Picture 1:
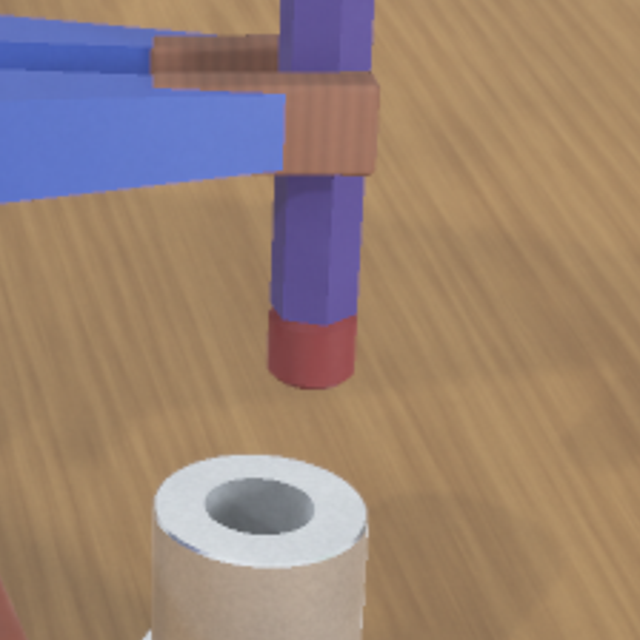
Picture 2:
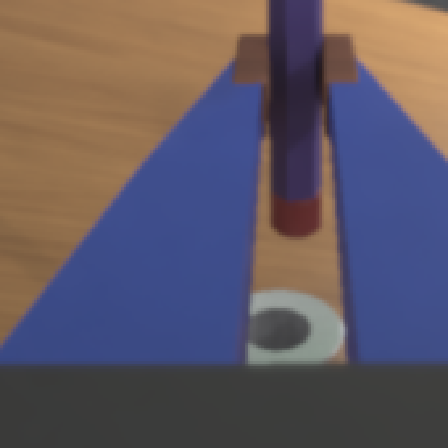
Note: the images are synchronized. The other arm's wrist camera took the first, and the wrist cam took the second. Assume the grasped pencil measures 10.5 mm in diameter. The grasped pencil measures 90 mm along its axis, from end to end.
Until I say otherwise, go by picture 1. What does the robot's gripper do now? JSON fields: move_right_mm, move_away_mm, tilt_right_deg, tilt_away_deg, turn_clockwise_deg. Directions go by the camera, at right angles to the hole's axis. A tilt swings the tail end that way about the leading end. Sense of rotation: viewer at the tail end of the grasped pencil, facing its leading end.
{"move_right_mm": -5.6, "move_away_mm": 3.5, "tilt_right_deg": 0, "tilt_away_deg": 0, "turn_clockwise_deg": 0}
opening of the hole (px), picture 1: (259, 505)
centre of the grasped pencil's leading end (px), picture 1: (309, 374)
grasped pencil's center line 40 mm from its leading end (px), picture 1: (324, 61)
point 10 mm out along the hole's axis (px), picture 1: (261, 438)
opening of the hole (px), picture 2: (277, 328)
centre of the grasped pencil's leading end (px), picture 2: (296, 227)
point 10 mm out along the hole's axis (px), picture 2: (276, 288)
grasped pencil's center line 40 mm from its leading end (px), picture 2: (295, 44)
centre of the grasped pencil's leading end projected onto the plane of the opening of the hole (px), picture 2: (296, 313)
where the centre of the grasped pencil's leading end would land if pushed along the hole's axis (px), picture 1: (303, 523)
